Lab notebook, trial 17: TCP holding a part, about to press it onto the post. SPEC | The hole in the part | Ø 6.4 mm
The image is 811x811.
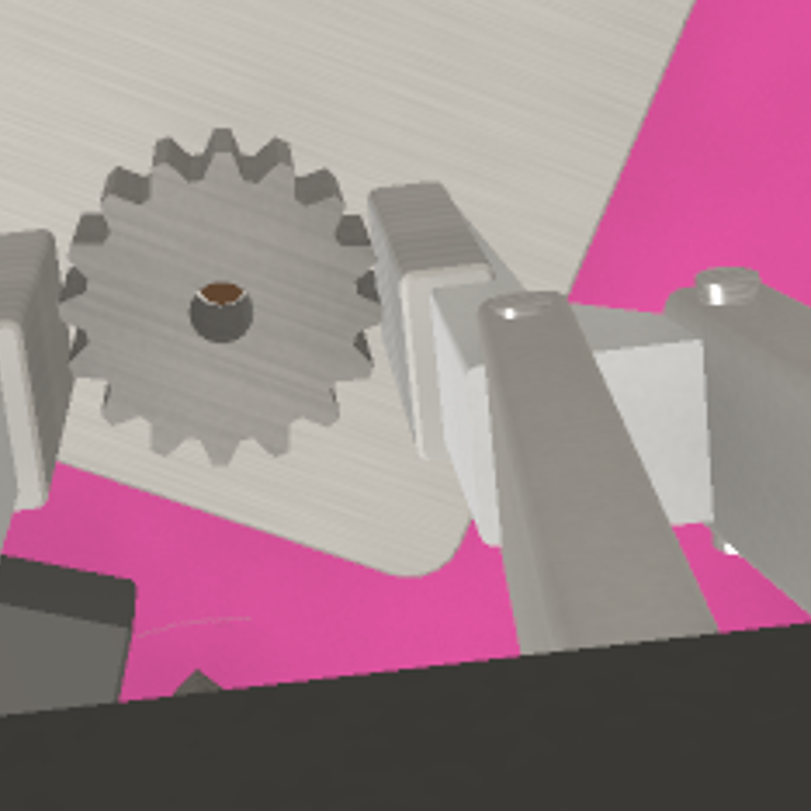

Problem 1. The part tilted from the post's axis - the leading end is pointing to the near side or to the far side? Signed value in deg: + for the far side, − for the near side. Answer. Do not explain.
0
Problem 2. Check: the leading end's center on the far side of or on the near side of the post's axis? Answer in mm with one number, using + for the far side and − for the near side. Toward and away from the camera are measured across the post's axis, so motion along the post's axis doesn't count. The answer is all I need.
-0.5
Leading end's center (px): (220, 277)
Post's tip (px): (222, 281)
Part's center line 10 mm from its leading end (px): (221, 305)
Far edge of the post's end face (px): (222, 304)
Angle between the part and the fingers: 0 degrees
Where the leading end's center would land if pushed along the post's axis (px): (220, 276)
